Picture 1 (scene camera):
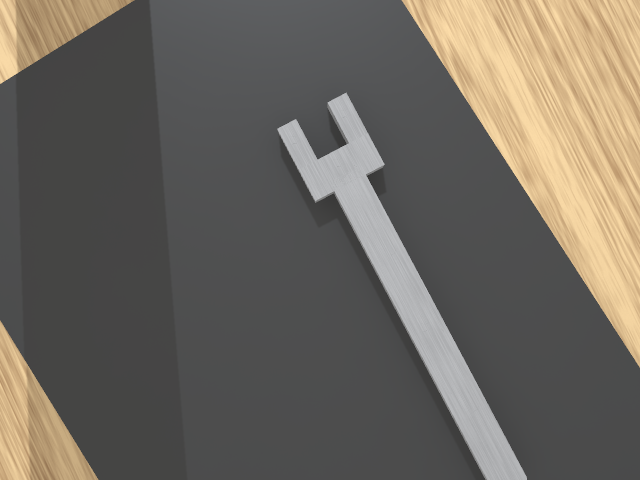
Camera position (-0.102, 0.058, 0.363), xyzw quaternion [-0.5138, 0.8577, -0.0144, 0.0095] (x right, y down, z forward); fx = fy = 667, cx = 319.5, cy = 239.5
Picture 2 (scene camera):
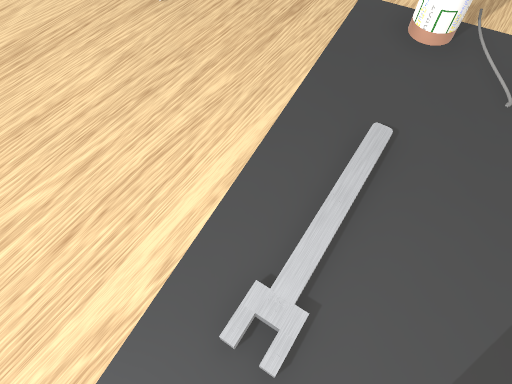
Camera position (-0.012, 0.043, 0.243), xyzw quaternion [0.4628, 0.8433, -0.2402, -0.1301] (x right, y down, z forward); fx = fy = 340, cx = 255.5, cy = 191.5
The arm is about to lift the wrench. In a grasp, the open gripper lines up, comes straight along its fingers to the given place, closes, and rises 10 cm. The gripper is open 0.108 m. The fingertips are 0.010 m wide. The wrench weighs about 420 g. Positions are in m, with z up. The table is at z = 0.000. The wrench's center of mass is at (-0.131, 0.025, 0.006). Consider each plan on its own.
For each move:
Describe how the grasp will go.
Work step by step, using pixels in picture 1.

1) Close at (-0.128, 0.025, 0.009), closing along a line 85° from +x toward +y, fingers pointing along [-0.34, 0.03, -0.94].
Open fingertips: (305, 318) and (492, 236)
Their height above the table: 0.009 m
Way in: clear.
The fingers overlap it by 0.005 m from their tips.
Width at the pads: 0.019 m
Once gripped, the pads press on it head-on.
Weight: about 420 g
Center of mass: (401, 281)
The pads can hold that.
Answer: It's held firmly, and lifts cleanly.

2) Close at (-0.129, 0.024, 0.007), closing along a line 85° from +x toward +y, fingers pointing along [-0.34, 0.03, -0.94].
Open fingertips: (307, 318) and (492, 237)
Their height above the table: 0.007 m
Way in: clear.
The fingers overlap it by 0.006 m from their tips.
Width at the pads: 0.019 m
Once gripped, the pads press on it head-on.
Weight: about 420 g
Center of mass: (401, 281)
The pads can hold that.
Answer: It's held firmly, and lifts cleanly.

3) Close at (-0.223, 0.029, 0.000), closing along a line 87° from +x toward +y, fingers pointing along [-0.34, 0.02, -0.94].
Open fingertips: (384, 479) and (565, 393)
Their height above the table: 0.000 m
Way in: a finger hits the table at (376, 469).
Answer: A finger hits the table on the way in.

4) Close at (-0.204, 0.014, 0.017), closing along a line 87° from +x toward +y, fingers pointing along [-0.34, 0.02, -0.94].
Open fingertips: (395, 440) and (584, 351)
Their height above the table: 0.017 m
Way in: clear.
Between the pads: nothing. They close 0.005 m short of it.
Answer: The fingers miss it, and close on air.

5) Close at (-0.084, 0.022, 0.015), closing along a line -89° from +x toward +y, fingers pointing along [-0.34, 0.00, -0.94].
Open fingertips: (273, 249) and (454, 150)
Their height above the table: 0.015 m
Way in: clear.
Between the pads: nothing. They close 0.002 m short of it.
Answer: The fingers miss it, and close on air.
